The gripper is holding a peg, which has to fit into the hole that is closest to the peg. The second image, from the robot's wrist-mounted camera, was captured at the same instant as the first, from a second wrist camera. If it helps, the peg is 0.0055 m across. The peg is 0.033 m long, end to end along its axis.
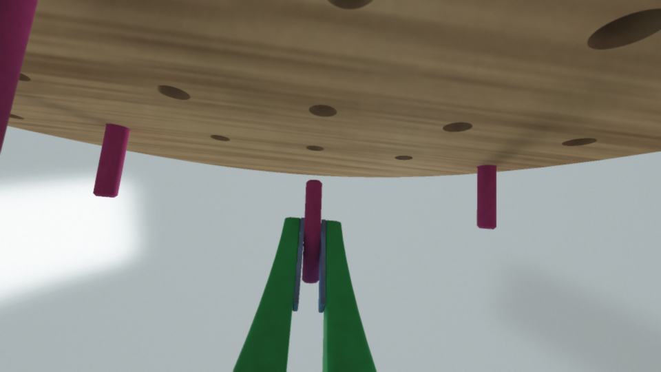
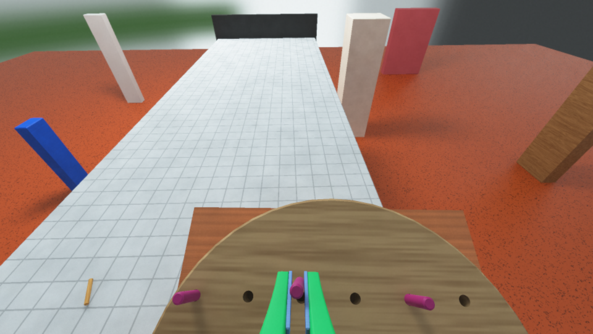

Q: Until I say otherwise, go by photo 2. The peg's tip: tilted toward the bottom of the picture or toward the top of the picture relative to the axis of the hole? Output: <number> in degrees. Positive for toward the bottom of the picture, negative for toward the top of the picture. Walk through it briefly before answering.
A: Tip at x=299, y=282
30 mm back along its center line: x=296, y=290
If it were straight, that would be at x=300, y=283
The difference has a component of 6.5 px toward the bottom of the picture
At about 2.76 px/mm, that's 6.5 / 2.76 = 2.4 mm
Its back end leans asin(2.4 / 30) = 5° that way, so its tip points toward the top of the picture
So: -5
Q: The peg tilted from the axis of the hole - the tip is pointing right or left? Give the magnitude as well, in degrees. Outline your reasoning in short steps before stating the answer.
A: Tip at x=299, y=282
30 mm back along its center line: x=296, y=290
If it were straight, that would be at x=300, y=283
The difference has a component of 3.6 px left
At about 2.45 px/mm, that's 3.6 / 2.45 = 1.5 mm
Its back end leans asin(1.5 / 30) = 3° that way, so its tip points right
So: right, 3°
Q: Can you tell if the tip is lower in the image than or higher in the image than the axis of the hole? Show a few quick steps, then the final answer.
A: Tip at x=299, y=282, hole at x=301, y=297
Gap along the axis ≈ 9.4 mm
Pushed straight in, it lands at x=299, y=282
Its miss has a component of 15.4 px toward the top of the picture
Scale that way ≈ 2.03 px/mm
Offset = 15.4 / 2.03 = 7.6 mm
So: higher
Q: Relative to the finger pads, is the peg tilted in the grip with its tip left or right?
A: right
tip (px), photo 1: x=314, y=180
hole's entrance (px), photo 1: x=314, y=148
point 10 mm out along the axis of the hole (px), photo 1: x=312, y=179
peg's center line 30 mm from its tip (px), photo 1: x=310, y=271
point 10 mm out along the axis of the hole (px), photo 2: x=301, y=299
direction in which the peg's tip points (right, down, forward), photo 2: [0.06, 0.36, 0.93]
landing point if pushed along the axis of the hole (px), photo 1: x=316, y=154
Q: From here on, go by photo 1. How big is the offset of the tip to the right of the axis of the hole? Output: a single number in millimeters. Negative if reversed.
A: 0.7
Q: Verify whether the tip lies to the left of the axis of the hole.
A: no
